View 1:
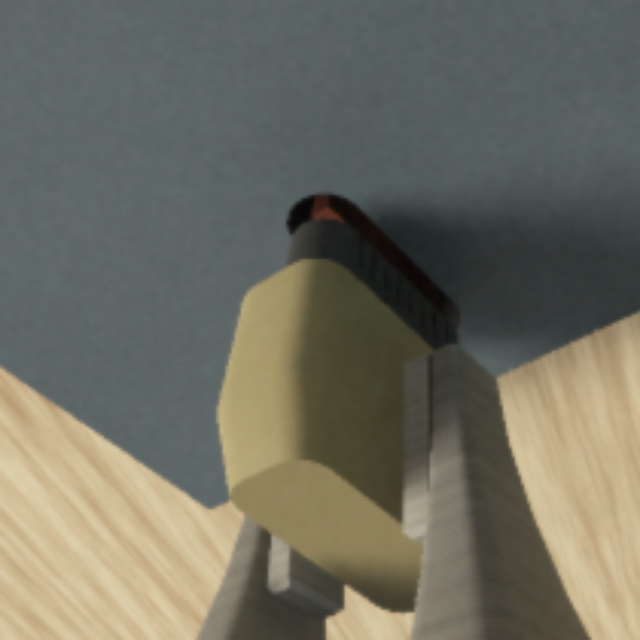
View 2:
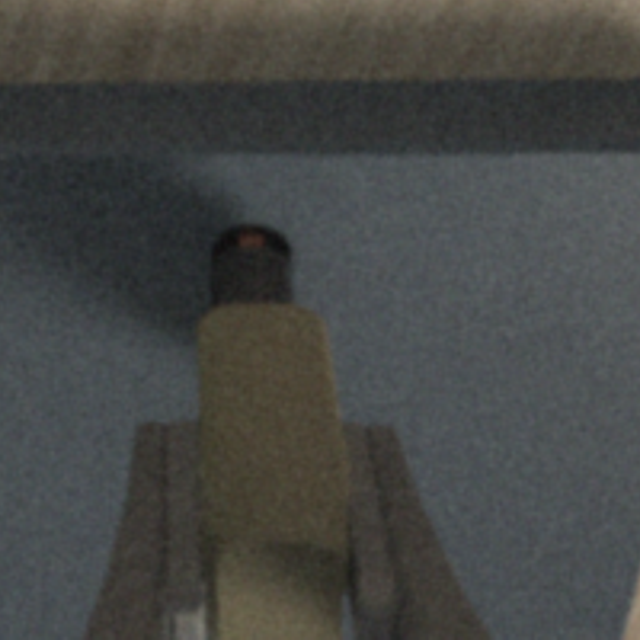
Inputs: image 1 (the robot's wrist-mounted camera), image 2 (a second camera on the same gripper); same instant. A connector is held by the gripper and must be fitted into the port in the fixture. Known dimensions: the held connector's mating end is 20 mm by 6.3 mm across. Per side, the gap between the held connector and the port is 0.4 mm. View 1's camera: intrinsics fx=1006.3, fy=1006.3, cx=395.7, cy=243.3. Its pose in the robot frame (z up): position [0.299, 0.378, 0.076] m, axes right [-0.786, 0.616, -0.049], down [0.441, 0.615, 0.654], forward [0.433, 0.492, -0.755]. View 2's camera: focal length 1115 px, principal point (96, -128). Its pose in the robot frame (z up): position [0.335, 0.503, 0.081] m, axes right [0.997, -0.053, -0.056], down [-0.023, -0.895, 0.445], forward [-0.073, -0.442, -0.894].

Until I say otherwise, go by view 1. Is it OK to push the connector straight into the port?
Yes. It's lined up and straight, so slide it straight in.
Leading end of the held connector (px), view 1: (378, 292)
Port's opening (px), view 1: (376, 272)
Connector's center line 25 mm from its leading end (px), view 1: (355, 539)
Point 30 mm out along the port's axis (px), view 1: (348, 572)
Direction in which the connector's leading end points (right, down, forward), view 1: [0.05, -0.65, 0.75]
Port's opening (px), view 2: (251, 311)
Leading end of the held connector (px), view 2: (252, 328)
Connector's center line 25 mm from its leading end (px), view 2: (279, 630)
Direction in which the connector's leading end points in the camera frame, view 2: [0.05, -0.44, 0.89]
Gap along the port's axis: 2.2 mm
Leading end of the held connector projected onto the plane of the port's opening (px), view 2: (251, 308)
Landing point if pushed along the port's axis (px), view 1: (379, 275)
